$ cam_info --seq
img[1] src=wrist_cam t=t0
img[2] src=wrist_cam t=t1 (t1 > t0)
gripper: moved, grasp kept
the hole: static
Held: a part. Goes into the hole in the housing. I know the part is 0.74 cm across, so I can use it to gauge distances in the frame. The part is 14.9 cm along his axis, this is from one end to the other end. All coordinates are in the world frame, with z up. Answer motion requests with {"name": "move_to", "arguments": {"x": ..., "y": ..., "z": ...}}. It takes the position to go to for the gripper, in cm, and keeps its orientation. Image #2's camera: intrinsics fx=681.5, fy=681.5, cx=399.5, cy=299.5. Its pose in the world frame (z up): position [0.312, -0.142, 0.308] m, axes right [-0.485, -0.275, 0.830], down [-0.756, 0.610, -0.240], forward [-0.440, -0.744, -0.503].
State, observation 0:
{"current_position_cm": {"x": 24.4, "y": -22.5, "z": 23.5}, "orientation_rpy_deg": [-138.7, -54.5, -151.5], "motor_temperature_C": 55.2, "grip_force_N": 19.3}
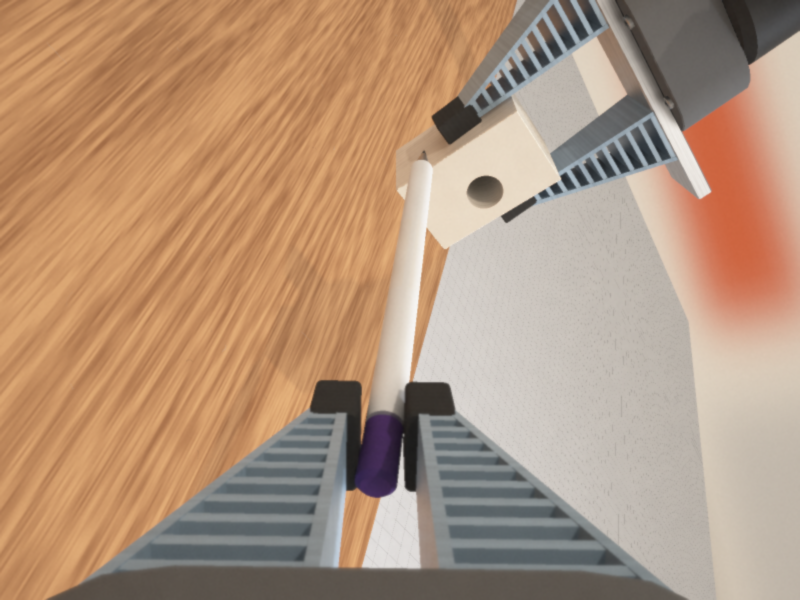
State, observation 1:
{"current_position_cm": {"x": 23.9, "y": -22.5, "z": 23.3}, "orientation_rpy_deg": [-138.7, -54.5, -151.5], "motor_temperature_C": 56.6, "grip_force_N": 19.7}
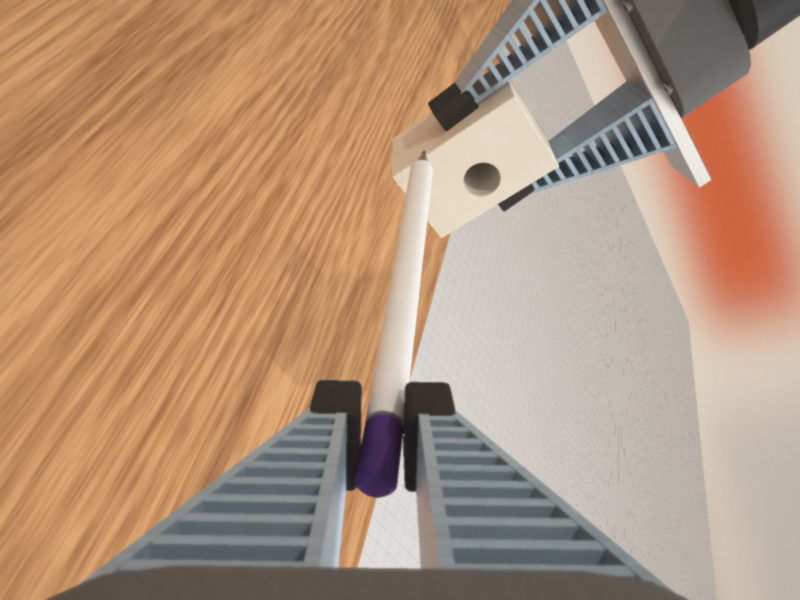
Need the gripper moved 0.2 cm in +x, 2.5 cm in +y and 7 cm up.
{"name": "move_to", "arguments": {"x": 24.1, "y": -20.0, "z": 30.3}}
